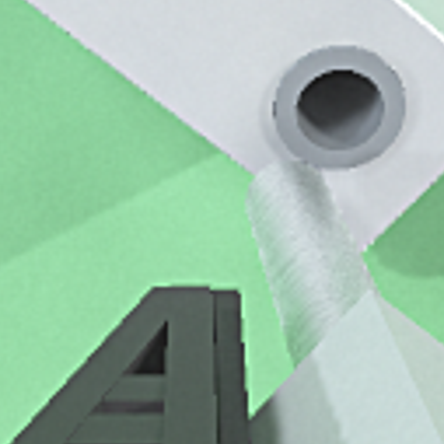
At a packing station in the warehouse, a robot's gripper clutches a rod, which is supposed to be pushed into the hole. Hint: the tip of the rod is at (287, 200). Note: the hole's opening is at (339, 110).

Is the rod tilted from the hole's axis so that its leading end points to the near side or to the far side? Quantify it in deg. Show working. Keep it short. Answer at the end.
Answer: If it were straight, the rod would be seen about 28° from end-on
It's seen about 22° from end-on
Its back end leans 28 - 22 = 6° to the near side, so its leading end points to the far side
=> far side, 6°

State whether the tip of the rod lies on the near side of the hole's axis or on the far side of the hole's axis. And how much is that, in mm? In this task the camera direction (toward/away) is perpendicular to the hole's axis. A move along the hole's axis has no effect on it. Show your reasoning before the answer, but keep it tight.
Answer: Leading end at (287, 200), hole at (339, 110)
Gap along the axis ≈ 5.6 mm
Pushed straight in, it lands at (284, 176)
Its miss has a component of 54.9 px to the far side
Scale that way ≈ 8.51 px/mm
Offset = 54.9 / 8.51 = 6.5 mm
=> far side, 6.5 mm

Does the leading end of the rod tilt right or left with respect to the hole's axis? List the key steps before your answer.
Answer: Leading end at (287, 200)
30 mm back along its center line: (337, 327)
If it were straight, that would be at (309, 366)
The difference has a component of 33.9 px right
At about 11.99 px/mm, that's 33.9 / 11.99 = 2.8 mm
Its back end leans asin(2.8 / 30) = 5° that way, so its leading end points left
=> left

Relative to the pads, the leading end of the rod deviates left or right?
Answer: left

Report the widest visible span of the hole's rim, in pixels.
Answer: 89 px

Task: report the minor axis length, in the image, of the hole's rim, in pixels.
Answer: 80 px

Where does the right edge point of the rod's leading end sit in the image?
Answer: (329, 191)

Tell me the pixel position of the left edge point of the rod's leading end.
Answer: (246, 209)

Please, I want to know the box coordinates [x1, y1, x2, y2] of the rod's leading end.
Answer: [245, 160, 329, 240]

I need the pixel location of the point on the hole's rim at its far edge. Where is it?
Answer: (346, 149)

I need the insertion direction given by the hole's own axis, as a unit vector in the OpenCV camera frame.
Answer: [0.00, -0.45, 0.89]

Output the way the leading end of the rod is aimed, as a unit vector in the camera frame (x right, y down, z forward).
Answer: [-0.07, -0.33, 0.94]

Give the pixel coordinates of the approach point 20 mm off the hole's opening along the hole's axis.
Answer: (360, 199)

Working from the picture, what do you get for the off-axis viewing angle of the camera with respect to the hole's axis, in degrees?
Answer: 25°
